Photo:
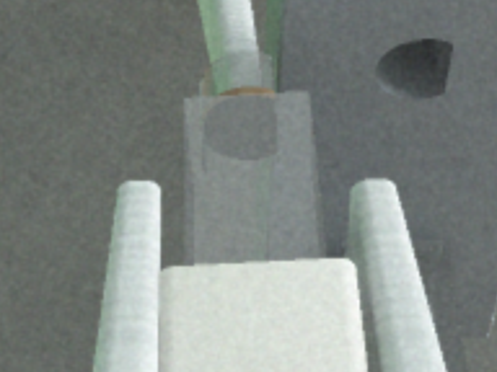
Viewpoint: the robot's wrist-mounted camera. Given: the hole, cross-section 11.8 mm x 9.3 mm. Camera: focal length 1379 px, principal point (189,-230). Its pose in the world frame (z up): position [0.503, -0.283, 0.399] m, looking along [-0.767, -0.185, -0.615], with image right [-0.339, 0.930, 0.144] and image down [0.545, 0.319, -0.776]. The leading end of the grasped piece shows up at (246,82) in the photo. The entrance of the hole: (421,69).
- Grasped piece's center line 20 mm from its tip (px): (254,217)
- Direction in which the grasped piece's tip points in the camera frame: [-0.01, -0.57, 0.82]
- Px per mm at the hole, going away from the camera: 5.1
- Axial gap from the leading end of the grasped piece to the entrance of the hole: 1.8 mm
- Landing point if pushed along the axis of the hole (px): (245,70)
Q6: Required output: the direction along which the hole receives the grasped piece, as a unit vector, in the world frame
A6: [-0.93, -0.37, 0.00]
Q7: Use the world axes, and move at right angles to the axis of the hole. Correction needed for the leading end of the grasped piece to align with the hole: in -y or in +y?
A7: +y
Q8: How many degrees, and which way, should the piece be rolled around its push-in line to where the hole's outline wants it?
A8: 4° clockwise.
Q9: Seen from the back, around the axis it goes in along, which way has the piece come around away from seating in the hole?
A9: Counterclockwise
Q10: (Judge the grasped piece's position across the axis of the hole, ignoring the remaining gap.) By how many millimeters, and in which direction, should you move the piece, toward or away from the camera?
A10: 3.8 mm away from the camera
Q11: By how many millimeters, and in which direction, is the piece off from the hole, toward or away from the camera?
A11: 3.8 mm toward the camera
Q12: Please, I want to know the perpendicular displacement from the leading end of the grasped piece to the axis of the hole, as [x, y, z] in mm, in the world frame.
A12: [-8.0, 20.4, 2.7]
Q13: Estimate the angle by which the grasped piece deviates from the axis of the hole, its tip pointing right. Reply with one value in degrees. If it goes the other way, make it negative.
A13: 0
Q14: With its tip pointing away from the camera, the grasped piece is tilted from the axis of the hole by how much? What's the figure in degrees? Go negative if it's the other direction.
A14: 4
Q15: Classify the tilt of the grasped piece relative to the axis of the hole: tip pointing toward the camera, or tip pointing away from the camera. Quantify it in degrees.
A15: Away, 4°
